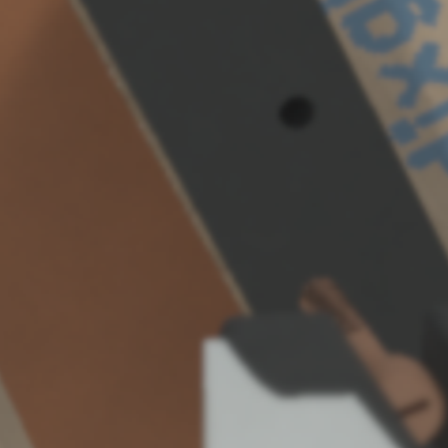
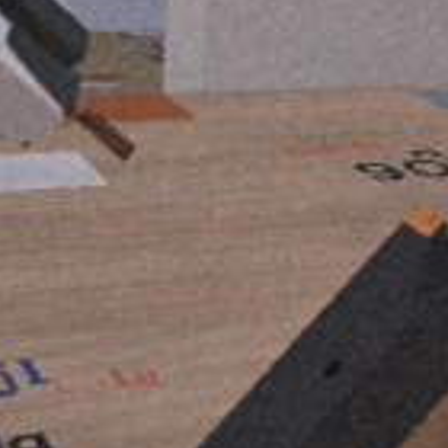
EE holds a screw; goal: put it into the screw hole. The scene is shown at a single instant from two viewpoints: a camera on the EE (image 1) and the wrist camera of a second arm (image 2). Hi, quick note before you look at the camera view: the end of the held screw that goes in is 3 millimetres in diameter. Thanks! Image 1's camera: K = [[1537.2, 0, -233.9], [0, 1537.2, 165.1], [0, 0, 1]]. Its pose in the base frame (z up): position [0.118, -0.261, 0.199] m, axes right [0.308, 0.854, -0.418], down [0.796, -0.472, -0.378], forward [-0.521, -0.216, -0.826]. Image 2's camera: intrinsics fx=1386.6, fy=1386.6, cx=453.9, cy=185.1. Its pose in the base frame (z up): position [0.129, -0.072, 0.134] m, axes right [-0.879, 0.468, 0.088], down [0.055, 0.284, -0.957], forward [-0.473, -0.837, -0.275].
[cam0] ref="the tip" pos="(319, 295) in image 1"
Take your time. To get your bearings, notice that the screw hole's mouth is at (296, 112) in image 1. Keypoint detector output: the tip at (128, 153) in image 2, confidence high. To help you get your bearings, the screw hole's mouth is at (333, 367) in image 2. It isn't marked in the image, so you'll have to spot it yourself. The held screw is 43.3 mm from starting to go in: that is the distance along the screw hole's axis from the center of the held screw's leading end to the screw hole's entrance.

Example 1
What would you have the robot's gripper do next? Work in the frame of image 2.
Shift the screw 4 mm toward the bottom of the picture and 9 mm to the near side. Then push it straight in.
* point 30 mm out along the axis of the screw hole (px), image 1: (391, 216)
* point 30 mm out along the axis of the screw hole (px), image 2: (196, 249)
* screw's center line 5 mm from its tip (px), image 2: (102, 130)
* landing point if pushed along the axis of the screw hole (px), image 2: (325, 328)
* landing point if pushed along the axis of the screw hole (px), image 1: (202, 126)
